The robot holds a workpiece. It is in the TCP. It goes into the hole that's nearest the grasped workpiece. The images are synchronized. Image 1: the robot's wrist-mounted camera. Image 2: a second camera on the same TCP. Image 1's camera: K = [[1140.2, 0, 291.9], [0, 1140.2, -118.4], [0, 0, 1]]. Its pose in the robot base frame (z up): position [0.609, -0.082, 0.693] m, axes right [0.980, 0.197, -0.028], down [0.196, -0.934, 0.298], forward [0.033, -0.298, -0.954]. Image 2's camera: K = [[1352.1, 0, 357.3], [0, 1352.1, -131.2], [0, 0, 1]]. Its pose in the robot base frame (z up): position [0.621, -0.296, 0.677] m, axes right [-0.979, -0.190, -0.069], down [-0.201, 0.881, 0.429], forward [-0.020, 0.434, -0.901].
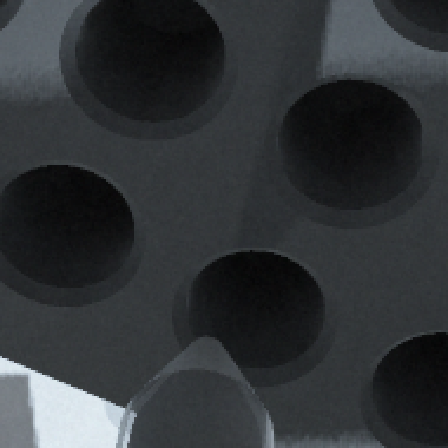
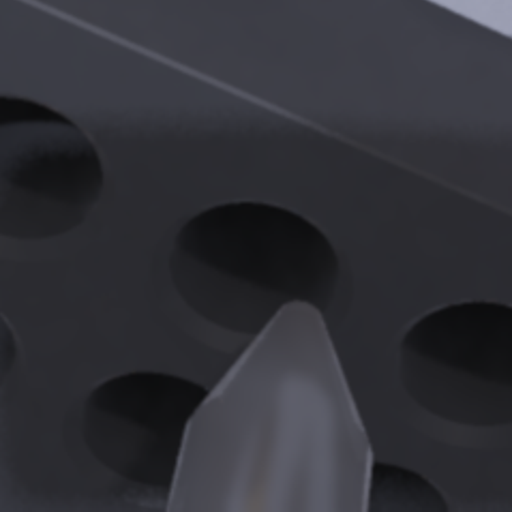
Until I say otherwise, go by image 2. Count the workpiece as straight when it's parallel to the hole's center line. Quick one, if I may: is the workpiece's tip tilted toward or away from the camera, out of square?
Toward
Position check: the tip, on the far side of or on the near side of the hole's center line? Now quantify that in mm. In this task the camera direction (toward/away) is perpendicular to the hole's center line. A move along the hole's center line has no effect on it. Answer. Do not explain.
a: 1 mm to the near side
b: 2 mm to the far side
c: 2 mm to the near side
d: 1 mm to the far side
c
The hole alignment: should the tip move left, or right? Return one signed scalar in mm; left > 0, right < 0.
6
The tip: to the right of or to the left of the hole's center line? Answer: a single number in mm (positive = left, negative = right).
-6
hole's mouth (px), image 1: [254, 318]
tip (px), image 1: [206, 351]
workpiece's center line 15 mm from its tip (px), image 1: [197, 428]
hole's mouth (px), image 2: [252, 280]
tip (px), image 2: [300, 316]
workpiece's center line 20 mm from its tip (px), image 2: [272, 480]
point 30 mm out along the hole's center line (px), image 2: [207, 507]
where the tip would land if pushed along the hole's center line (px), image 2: [305, 278]
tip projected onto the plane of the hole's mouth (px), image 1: [211, 322]
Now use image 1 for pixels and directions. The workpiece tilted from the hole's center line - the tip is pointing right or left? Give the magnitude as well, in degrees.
left, 1°
